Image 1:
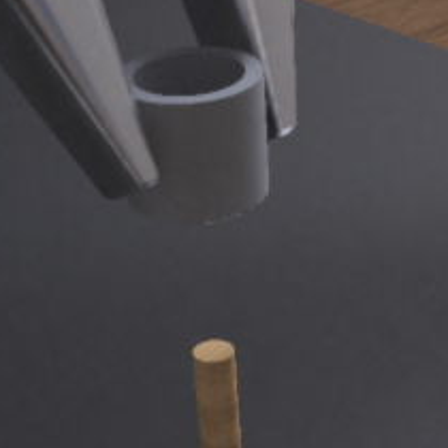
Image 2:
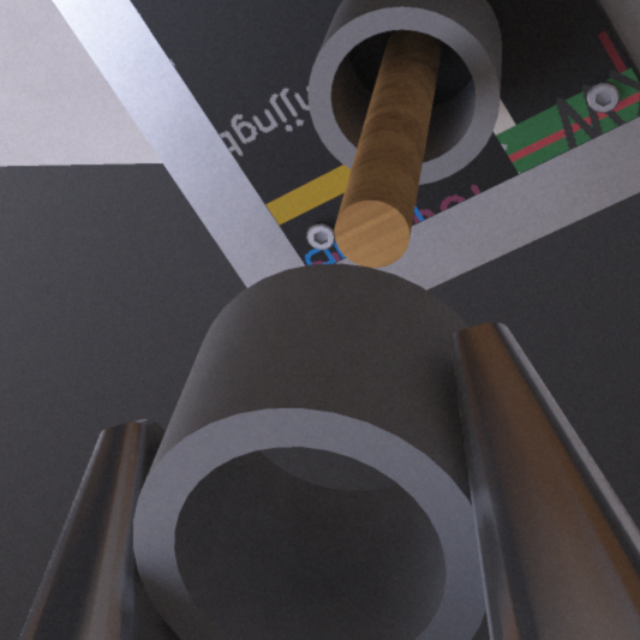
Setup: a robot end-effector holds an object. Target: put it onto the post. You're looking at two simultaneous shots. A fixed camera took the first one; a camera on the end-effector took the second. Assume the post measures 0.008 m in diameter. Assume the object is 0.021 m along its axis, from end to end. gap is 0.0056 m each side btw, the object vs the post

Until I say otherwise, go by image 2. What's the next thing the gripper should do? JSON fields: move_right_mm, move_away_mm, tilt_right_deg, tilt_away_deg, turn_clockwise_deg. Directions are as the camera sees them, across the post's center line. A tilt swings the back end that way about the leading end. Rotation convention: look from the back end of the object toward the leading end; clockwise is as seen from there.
{"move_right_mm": -0.7, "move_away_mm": 1.2, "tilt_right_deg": 0, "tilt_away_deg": 0, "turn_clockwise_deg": 0}
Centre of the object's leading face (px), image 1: (197, 192)
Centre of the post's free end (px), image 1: (213, 350)
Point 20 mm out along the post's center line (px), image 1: (206, 256)
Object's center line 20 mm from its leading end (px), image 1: (189, 82)
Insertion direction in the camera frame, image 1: [0.07, 0.77, 0.63]
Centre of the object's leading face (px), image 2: (343, 396)
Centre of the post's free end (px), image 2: (371, 234)
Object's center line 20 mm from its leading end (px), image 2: (310, 548)
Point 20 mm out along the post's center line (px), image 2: (350, 328)
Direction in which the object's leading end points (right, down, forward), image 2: [0.20, -0.40, 0.89]
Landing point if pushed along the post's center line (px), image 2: (380, 226)
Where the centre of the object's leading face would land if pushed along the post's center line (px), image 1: (210, 354)
